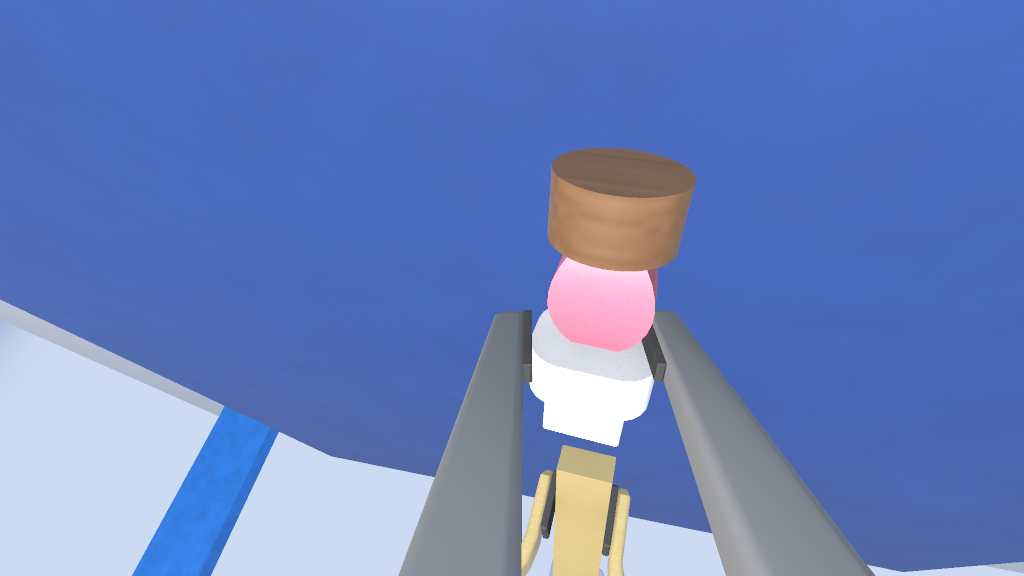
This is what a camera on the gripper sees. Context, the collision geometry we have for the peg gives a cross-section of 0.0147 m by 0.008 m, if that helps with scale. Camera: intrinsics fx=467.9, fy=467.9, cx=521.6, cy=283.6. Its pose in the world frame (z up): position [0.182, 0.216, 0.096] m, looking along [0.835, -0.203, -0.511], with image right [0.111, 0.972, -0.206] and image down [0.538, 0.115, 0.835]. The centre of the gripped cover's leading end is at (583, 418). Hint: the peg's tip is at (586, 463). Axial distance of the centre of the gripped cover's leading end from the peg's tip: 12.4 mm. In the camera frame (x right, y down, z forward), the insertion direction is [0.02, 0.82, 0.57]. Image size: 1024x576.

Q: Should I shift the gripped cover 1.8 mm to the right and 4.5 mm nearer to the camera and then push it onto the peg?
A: Not yet. Tilt the gripped cover's rear end 3 deg to the left, pivoting on its leading end. Then make that move, and push it straight on.
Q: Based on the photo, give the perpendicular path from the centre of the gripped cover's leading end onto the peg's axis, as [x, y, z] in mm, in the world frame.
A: [-1.7, 2.0, 4.0]
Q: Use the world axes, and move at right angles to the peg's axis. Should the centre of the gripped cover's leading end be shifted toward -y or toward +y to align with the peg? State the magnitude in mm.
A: +y, 2.0 mm
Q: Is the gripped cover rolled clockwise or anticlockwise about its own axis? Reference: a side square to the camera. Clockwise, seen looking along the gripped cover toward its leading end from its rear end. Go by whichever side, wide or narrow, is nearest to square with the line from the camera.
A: Clockwise
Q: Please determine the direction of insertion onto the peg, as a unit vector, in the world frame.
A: [0.92, 0.00, 0.39]
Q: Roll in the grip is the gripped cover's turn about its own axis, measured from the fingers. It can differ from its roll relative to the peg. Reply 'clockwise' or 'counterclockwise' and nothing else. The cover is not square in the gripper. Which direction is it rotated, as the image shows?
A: clockwise
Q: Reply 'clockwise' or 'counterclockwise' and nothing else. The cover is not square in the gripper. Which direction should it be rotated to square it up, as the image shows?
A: counterclockwise
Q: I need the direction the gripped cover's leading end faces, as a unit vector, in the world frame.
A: [0.92, -0.05, 0.39]
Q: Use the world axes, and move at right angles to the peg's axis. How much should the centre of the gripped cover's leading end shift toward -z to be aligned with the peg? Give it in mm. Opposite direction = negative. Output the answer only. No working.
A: -4.0
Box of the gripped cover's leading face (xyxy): [541, 392, 623, 448]
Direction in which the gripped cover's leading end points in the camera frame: [-0.02, 0.81, 0.58]
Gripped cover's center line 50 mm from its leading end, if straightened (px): (597, 254)
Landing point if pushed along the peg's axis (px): (581, 448)
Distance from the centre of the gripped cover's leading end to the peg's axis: 4.8 mm
